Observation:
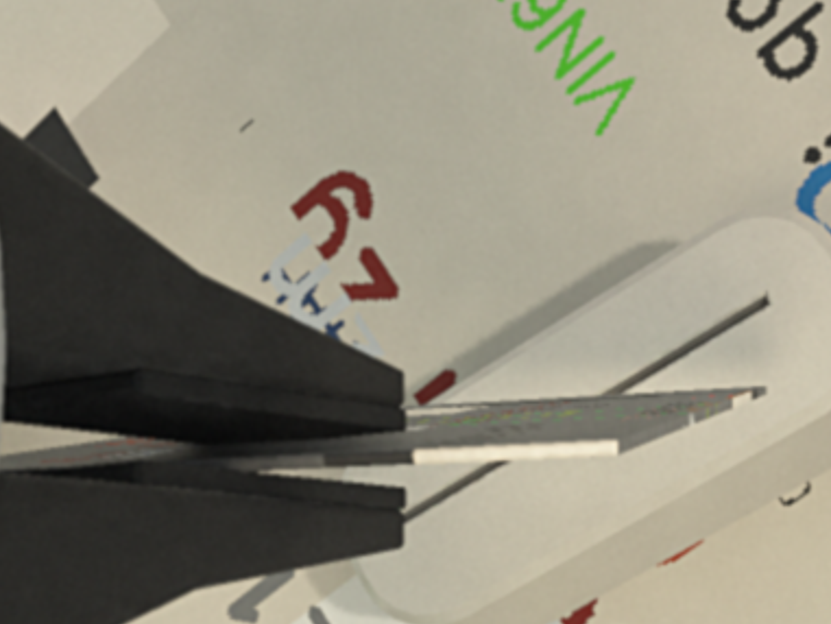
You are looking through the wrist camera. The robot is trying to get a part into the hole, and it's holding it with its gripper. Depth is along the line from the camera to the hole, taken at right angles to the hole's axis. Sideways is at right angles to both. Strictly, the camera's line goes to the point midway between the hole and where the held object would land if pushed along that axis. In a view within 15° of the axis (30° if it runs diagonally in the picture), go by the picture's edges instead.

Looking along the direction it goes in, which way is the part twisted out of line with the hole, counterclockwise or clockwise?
It's twisted 28° clockwise out of line.
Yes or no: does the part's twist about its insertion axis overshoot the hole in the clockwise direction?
Yes
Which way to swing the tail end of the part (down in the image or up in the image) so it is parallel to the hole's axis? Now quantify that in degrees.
7 degrees up
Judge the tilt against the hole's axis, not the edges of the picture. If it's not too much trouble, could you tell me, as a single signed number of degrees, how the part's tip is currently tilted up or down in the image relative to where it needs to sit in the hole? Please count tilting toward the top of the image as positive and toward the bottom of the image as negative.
+7°
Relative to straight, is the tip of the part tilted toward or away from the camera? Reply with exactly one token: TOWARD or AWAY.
AWAY
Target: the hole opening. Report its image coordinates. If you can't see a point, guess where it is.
(562, 421)
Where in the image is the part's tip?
(515, 404)
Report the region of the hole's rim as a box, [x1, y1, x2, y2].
[382, 299, 761, 533]
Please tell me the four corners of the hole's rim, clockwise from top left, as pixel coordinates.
(382, 524), (756, 299), (761, 308), (386, 533)
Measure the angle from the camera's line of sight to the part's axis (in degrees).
14
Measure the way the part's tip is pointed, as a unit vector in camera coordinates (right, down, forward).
[0.34, -0.17, 0.93]
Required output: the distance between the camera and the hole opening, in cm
21.5 cm
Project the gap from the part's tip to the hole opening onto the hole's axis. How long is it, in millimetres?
17.1 mm
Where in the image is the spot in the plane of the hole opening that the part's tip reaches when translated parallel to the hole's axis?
(563, 421)
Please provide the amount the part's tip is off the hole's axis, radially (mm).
0.1
